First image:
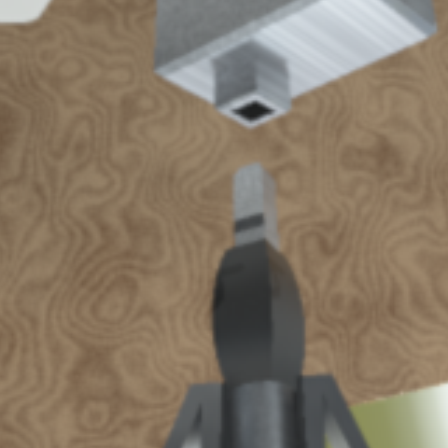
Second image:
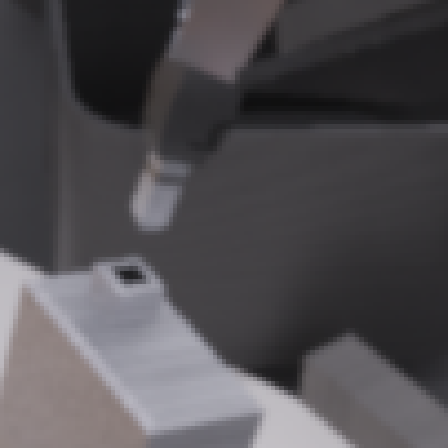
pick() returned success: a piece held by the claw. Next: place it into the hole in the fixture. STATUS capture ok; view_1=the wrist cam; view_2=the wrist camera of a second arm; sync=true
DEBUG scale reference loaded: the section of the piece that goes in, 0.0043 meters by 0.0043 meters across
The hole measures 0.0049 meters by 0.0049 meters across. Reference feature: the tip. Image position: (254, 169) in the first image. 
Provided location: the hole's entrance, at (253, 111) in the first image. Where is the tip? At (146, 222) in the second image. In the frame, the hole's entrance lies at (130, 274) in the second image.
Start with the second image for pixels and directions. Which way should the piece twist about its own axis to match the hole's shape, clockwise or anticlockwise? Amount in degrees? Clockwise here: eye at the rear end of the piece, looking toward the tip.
Can't tell exactly from this view: probably between 5° clockwise and 31° anticlockwise. A closer look or another angle would help.
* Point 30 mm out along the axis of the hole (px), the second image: (179, 95)
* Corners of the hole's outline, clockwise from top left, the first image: (229, 111), (255, 99), (277, 111), (251, 122)
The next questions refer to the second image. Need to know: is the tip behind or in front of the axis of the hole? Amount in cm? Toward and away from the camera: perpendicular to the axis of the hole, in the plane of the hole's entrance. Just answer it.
0.02 cm behind
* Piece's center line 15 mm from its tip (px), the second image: (179, 135)
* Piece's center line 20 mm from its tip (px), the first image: (259, 314)
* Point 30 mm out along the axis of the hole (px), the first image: (260, 327)
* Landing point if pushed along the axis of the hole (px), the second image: (132, 274)
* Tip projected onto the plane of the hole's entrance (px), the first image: (252, 110)
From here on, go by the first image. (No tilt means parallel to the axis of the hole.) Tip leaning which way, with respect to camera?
Away from the camera.
